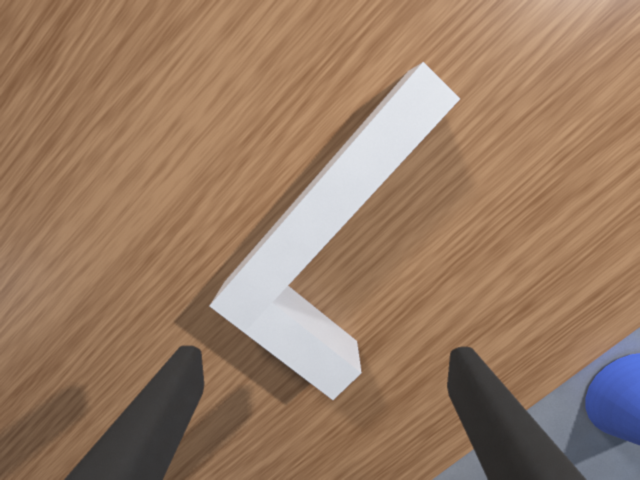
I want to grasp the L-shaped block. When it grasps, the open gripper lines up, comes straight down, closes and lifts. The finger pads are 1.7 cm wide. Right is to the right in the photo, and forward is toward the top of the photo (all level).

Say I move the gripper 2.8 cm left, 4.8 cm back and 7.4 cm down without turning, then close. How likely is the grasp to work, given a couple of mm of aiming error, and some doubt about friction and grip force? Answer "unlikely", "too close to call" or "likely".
unlikely

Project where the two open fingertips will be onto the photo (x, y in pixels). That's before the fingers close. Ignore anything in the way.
(197, 366) and (339, 367)

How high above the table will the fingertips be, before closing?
1.0 cm
